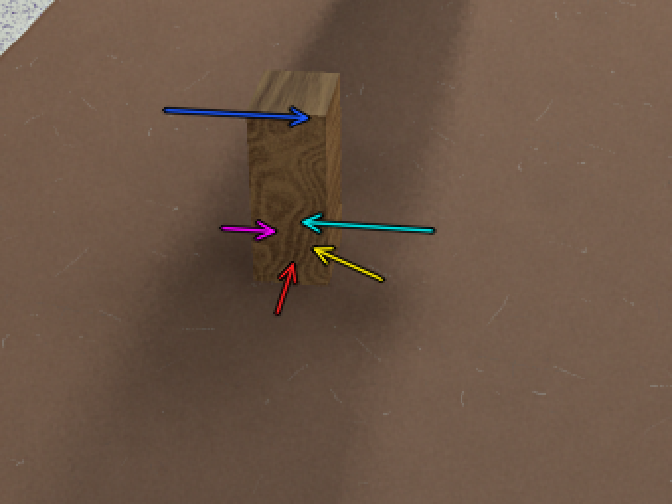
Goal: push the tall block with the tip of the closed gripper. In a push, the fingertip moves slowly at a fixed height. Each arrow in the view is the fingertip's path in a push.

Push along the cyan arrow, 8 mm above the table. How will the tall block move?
It slides, and turns counterclockwise by about 45° (seen from above).

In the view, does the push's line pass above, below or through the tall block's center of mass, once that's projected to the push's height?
Above it

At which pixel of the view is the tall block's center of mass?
(296, 178)

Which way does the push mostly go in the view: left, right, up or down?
left

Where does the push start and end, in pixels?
From (432, 230) to (304, 222)
